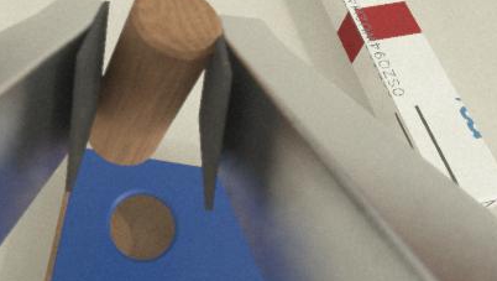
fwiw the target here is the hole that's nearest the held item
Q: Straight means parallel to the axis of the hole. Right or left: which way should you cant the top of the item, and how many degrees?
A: Left, 13 degrees
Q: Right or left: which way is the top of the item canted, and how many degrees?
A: Right, 13 degrees
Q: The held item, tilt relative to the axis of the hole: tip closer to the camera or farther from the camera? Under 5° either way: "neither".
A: Closer
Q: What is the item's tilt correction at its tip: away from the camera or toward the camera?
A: The tip needs 7° away from the camera.
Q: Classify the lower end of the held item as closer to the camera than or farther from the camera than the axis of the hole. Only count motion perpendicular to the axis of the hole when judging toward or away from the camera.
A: Farther
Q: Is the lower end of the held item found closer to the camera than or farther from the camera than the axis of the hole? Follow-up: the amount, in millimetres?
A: 7 mm farther
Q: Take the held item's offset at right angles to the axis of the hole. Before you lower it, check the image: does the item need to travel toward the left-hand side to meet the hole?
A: No
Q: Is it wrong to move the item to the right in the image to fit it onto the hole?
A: No
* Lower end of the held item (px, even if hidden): x=121, y=132
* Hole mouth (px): x=142, y=224
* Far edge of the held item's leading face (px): x=123, y=103
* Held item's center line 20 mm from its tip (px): x=147, y=80
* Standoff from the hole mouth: 38 mm
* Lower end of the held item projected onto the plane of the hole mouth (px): x=118, y=193
